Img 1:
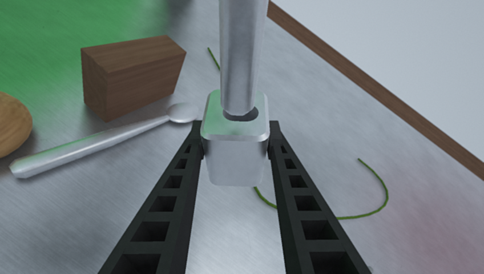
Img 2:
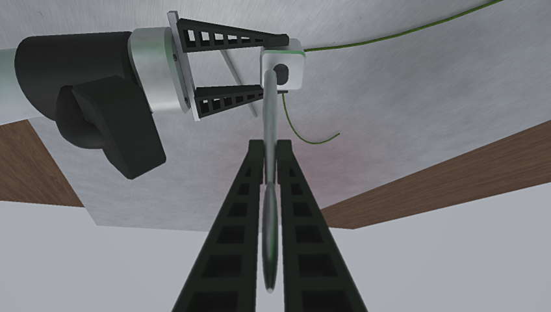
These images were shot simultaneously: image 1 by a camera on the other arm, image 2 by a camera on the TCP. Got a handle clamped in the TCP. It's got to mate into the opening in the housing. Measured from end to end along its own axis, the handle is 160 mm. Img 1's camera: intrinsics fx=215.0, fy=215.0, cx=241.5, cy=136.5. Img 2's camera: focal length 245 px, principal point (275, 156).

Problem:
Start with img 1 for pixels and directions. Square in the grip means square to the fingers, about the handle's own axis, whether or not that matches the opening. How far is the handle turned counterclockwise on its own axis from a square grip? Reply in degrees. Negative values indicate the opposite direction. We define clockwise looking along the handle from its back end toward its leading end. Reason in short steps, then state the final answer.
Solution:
Across its leading end, its midline runs from (227, 110) to (246, 111)
Square in the fingers, that would run from (227, 110) to (246, 111)
So it's rolled about 0°
Answer: 0

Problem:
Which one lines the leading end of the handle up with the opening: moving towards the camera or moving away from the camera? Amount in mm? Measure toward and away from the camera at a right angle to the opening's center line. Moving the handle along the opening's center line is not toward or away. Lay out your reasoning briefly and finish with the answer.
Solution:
Img 1: leading end at (237, 111), opening at (240, 112)
Img 2: leading end at (270, 76), opening at (280, 74)
Let g be the gap along the axis, d the offset away from img 1's camera, and s the offset to the right in img 1
s ≈ -1.7 mm
In img 1 it looks 0.5 mm out along the axis: 0.74 g + 0.67 d + 0.01 s = 0.5
In img 2 it looks -8.3 mm across the axis (right is positive): 0.99 d - 0.12 s = -8.3
Solving: g = 8.5 mm, d = -8.6 mm
Answer: 8.6 mm away

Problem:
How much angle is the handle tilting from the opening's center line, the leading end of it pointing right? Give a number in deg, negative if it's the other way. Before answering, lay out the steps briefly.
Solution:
Leading end at (237, 111)
30 mm back along its center line: (240, 45)
If it were straight, that would be at (236, 44)
The difference has a component of 4.1 px right
At about 2.95 px/mm, that's 4.1 / 2.95 = 1.4 mm
Its back end leans asin(1.4 / 30) = 3° that way, so its leading end points left
Answer: -3

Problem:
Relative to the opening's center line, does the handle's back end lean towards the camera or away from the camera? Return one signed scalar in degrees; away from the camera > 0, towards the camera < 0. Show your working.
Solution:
If it were straight, the handle would be seen about 48° from end-on
It's seen about 48° from end-on
Its back end leans 48 - 48 = 0°
Answer: 0
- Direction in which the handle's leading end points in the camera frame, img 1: [-0.06, 0.65, 0.75]
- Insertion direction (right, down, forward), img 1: [-0.02, 0.66, 0.75]
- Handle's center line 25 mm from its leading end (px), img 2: (270, 90)
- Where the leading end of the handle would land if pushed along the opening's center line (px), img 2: (270, 72)
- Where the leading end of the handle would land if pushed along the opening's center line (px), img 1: (237, 124)

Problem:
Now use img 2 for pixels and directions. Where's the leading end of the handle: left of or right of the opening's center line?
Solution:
Left

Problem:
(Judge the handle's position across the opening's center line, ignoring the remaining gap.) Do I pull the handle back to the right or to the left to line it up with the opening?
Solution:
right
